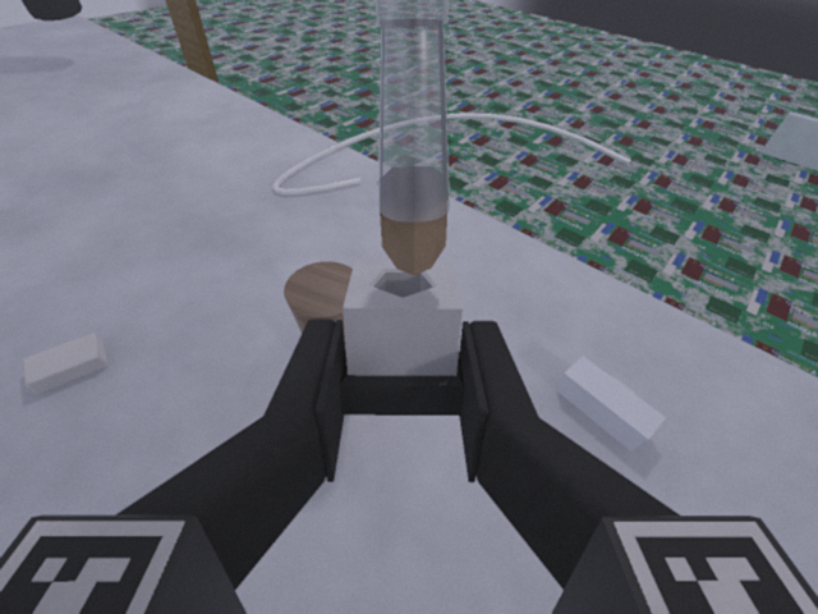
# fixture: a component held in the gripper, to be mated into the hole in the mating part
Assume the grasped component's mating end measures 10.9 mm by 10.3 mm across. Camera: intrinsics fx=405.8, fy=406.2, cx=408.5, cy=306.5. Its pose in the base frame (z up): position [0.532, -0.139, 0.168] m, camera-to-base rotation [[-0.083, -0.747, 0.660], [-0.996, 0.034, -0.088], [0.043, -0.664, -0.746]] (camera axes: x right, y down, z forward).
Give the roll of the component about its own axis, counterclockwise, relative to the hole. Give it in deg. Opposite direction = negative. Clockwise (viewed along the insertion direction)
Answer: 0

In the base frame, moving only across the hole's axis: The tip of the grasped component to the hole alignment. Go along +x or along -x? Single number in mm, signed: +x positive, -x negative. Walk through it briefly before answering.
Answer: Move right ≈ -1.9 mm, along [-0.09, -1.00, 0.03]
Move to the far side ≈ 1.4 mm, along [0.95, -0.10, -0.31]
x: -1.9 × -0.09 + 1.4 × 0.95 = 1.5 mm
Answer: 1.5

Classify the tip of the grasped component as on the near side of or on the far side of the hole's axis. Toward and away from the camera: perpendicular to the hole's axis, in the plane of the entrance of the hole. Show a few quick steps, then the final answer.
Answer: Tip at [413, 265], hole at [403, 280]
Gap along the axis ≈ 3.7 mm
Pushed straight in, it lands at [413, 284]
Its miss has a component of 3.3 px to the near side
Scale that way ≈ 2.44 px/mm
Offset = 3.3 / 2.44 = 1.4 mm
Answer: Near side

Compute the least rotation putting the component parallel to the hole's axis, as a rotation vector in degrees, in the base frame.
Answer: [2, 7, -1]

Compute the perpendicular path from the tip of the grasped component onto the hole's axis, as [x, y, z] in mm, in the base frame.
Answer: [1.5, 1.8, -0.5]

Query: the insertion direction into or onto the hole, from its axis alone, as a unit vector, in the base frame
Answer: [-0.31, 0.00, -0.95]

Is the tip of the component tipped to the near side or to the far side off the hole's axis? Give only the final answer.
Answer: Far side

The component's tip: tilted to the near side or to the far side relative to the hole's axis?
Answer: Far side

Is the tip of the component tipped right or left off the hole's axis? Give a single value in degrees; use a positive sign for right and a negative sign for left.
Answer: 2

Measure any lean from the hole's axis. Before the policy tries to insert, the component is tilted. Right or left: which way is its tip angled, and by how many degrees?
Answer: Right, 2 degrees

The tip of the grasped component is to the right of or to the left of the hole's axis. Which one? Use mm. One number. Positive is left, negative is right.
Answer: -1.9

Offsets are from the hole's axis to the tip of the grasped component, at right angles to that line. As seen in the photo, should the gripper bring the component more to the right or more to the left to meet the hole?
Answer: It should bring it more to the left.

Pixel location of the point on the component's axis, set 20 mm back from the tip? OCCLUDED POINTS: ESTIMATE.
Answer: [413, 151]

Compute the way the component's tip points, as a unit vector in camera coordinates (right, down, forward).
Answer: [0.01, 0.79, 0.61]

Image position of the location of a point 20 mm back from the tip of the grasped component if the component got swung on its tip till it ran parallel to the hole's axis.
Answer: [416, 147]
